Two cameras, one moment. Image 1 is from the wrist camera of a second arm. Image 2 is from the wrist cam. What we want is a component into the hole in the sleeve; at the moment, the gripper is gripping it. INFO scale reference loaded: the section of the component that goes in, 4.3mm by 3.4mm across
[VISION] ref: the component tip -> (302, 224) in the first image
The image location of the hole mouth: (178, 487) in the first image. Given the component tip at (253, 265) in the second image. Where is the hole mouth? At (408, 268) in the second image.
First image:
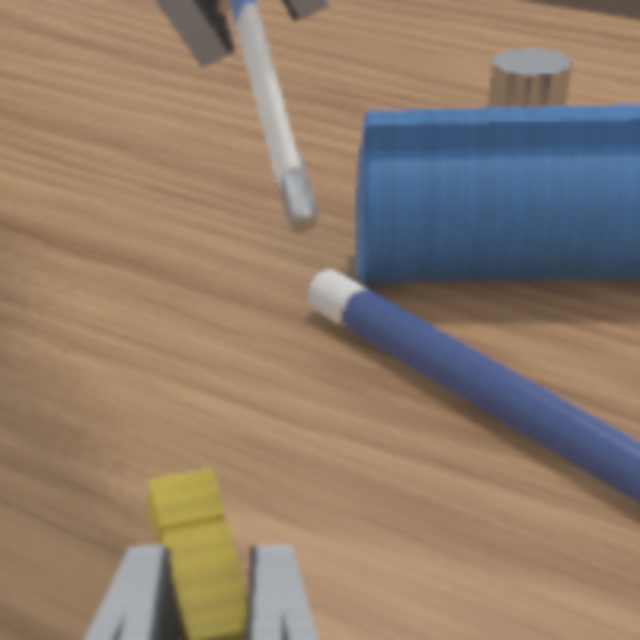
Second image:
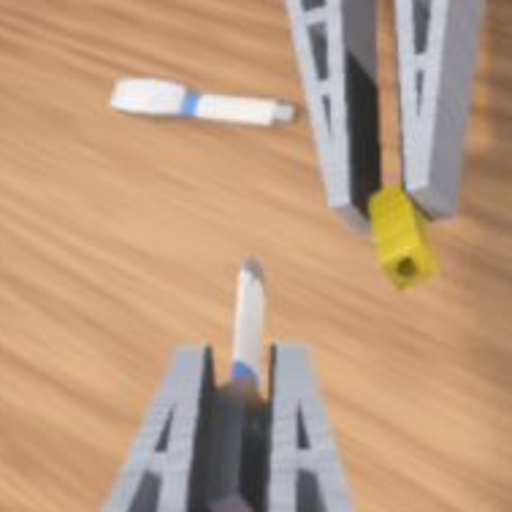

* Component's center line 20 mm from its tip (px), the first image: (265, 88)
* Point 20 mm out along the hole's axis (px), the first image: (144, 361)
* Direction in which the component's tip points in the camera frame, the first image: [0.20, 0.94, -0.29]
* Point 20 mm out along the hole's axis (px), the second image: (422, 333)
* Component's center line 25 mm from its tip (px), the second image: (247, 353)
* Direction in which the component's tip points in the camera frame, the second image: [0.09, -0.65, 0.76]
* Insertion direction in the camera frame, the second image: [0.03, -0.67, 0.74]
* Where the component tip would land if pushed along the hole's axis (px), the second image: (251, 210)
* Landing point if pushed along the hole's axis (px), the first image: (343, 349)

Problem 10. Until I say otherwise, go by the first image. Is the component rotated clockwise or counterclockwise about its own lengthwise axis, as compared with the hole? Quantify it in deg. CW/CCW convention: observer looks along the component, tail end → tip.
Can't tell exactly from this view: probably between 13° clockwise and 22° counterclockwise. I'd look again from closer, or from another side.

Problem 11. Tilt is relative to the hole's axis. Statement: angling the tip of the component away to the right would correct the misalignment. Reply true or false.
true

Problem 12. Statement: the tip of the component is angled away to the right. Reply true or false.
false

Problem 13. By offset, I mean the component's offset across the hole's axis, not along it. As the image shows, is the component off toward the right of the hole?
Yes

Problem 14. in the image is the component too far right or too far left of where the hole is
too far right

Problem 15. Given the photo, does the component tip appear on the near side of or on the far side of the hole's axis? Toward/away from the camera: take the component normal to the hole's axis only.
Near side

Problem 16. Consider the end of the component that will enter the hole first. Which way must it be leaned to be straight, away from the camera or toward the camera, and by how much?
Toward the camera, 3°

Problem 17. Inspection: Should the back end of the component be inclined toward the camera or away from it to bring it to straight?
The back end should be inclined 3° away from the camera.

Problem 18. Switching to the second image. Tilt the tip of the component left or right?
Left

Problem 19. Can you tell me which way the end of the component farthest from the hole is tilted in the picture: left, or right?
Left

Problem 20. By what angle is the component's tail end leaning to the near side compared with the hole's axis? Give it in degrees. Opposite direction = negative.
2

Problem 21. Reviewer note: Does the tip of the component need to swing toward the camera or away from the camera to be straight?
The tip needs to swing 2° toward the camera.
